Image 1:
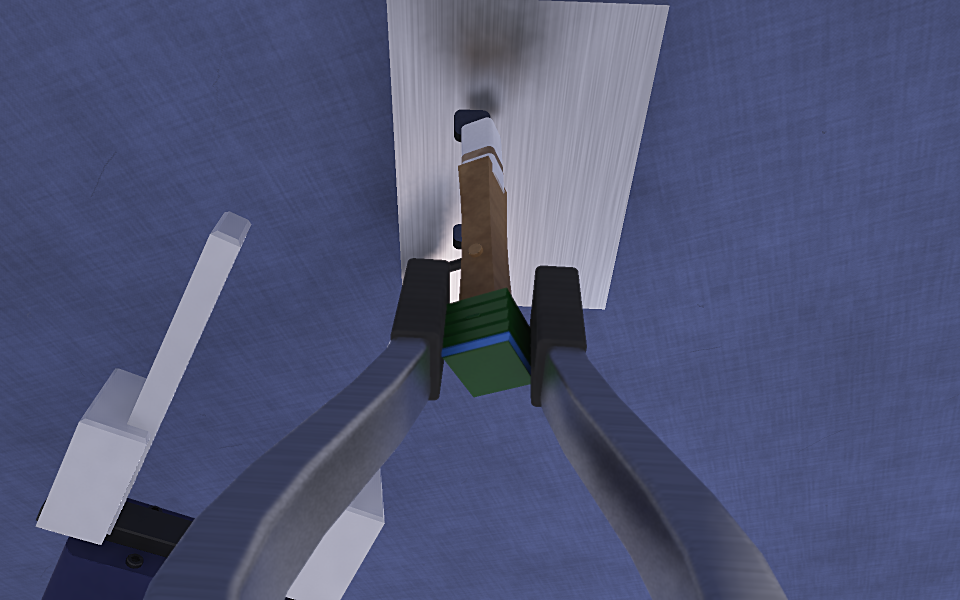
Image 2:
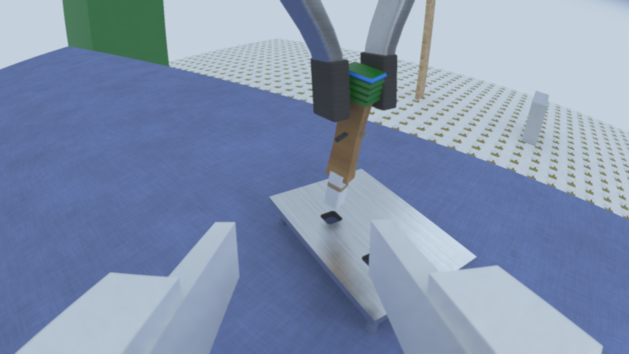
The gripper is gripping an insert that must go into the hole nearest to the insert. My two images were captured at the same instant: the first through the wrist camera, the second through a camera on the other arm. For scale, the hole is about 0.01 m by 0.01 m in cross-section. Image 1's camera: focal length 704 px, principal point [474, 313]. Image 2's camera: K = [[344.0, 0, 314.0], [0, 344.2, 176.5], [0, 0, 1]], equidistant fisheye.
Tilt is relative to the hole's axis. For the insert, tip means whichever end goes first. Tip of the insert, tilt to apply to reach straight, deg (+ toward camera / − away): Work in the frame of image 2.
5°
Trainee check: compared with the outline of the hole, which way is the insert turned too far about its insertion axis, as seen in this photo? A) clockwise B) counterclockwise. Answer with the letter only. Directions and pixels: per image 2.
B
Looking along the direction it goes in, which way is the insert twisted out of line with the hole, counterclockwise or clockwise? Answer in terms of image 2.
It's twisted 24° counterclockwise out of line.
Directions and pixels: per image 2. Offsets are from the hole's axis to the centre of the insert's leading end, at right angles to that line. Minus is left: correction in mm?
-0.8 mm
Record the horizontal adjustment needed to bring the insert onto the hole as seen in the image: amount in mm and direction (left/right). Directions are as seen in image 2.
0.8 mm left
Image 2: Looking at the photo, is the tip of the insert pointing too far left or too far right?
It's pointing too far left.
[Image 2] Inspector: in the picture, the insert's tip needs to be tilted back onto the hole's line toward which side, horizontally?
Right
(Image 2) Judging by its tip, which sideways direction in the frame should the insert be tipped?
Right
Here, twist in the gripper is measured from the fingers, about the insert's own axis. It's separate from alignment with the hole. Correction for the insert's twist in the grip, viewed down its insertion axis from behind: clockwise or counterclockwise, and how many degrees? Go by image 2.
Clockwise 23°
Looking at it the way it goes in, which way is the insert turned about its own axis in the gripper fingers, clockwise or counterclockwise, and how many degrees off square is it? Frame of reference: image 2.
23° counterclockwise
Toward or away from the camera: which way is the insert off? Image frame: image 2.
Away from the camera
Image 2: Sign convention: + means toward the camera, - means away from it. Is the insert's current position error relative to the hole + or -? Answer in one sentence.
The error is -.
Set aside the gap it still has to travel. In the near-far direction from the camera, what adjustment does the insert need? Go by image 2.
Move it nearer the camera.
